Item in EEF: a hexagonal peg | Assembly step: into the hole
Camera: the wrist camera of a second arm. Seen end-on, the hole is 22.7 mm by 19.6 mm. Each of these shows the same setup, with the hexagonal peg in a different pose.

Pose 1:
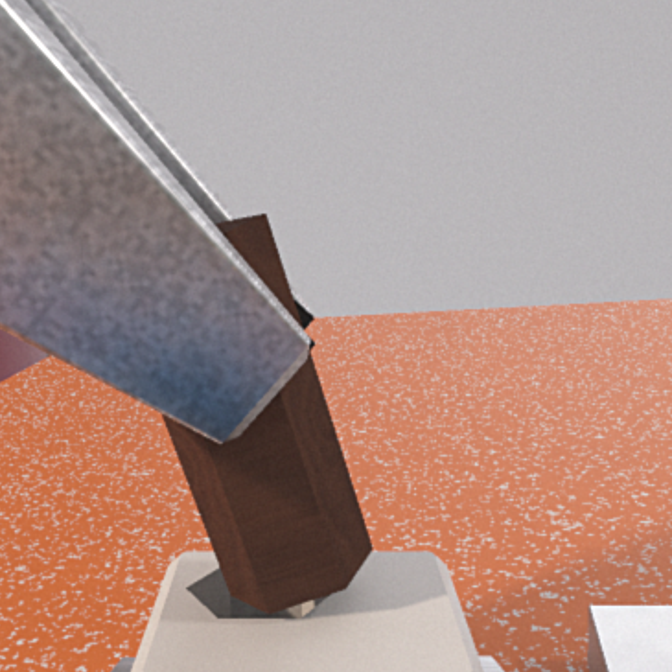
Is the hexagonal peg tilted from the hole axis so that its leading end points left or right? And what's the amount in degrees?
Right, 18°
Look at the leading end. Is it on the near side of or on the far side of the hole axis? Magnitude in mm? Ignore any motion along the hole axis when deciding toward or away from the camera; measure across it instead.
Near side, 2 mm
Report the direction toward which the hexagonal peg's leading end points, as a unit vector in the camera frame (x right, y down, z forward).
[0.30, 0.90, 0.31]

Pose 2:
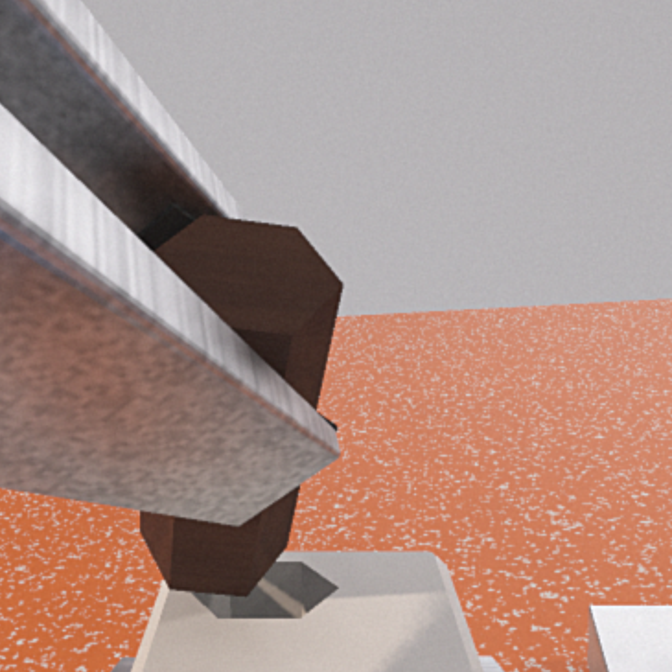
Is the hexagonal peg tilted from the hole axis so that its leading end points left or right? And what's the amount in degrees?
Left, 6°
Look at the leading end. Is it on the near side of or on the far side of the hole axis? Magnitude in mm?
Far side, 2 mm
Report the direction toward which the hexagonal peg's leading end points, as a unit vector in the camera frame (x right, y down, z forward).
[-0.15, 0.66, 0.74]

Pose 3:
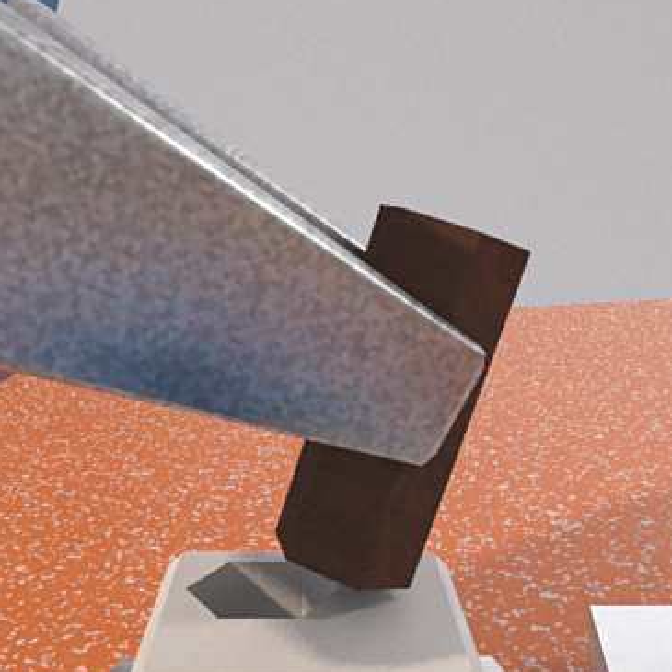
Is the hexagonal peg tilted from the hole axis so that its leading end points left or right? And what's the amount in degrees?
Left, 18°
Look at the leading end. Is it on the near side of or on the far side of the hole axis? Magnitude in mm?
Near side, 1 mm
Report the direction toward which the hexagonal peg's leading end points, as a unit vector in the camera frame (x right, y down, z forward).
[-0.30, 0.93, 0.21]
